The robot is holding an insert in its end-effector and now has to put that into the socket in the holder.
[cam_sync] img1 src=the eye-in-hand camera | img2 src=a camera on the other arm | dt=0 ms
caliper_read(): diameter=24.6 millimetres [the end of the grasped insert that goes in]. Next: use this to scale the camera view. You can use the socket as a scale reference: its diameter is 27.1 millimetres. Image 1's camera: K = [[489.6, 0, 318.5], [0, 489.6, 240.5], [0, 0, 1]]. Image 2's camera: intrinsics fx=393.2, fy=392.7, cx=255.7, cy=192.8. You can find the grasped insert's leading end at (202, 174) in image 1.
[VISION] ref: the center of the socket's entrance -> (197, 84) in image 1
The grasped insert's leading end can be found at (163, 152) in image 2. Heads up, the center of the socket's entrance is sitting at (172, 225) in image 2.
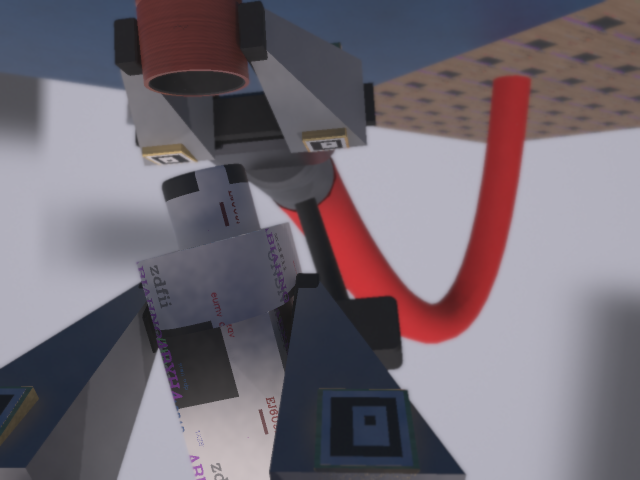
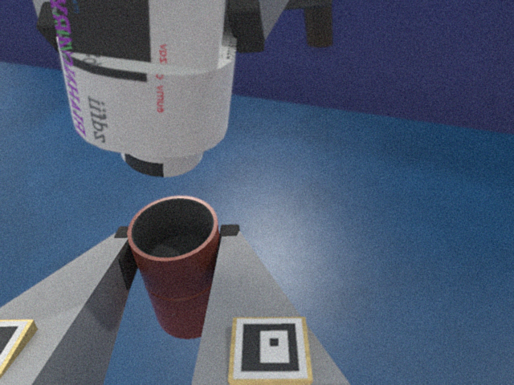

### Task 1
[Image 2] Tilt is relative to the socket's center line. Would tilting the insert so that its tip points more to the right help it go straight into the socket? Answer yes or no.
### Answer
yes
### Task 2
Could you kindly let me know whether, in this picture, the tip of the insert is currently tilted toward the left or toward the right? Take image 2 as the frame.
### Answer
The tip is tilted toward the left.
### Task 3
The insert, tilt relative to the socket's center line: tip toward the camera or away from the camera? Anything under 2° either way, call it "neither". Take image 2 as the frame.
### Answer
away
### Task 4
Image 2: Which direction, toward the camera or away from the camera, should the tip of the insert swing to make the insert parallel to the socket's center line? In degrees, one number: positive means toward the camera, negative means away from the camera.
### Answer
4
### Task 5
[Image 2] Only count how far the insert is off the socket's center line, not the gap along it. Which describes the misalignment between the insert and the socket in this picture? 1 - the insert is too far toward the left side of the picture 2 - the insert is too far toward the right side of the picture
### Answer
2
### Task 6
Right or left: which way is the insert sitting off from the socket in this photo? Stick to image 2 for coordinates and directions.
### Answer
right
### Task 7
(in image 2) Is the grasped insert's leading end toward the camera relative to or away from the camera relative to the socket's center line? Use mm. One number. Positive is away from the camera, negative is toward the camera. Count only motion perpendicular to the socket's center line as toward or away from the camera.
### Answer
5
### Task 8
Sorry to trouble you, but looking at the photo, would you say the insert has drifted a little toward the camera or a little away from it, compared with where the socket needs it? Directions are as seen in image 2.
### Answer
away
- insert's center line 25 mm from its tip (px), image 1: (225, 257)
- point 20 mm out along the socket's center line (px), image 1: (204, 151)
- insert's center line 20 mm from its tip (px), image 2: (161, 93)
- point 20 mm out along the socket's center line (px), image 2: (162, 180)
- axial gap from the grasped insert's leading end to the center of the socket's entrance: 27 mm
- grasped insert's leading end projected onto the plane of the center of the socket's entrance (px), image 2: (177, 214)
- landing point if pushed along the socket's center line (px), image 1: (193, 79)
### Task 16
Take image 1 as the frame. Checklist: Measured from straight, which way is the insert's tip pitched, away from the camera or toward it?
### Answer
The tip is pitched 3° away from the camera.
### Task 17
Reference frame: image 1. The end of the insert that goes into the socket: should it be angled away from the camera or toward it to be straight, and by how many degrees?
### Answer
Toward the camera, 3°
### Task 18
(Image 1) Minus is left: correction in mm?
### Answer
1 mm
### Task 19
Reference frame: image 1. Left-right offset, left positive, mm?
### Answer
1 mm
